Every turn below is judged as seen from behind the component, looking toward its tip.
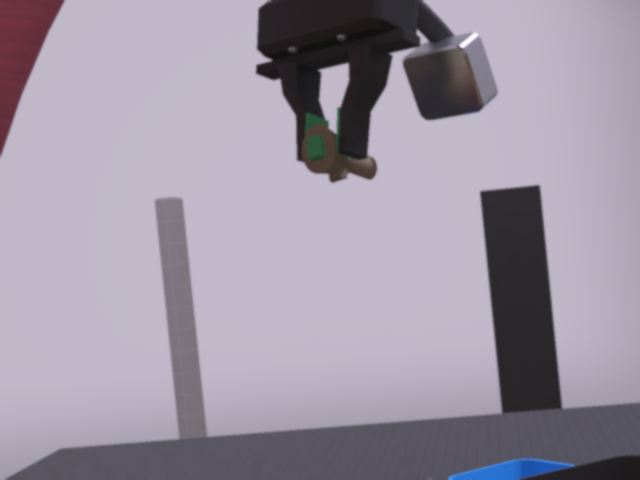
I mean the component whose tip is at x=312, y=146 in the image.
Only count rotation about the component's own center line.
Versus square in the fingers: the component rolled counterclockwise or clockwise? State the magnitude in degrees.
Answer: Clockwise, 10°

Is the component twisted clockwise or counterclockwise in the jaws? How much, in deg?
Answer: Clockwise, 10°
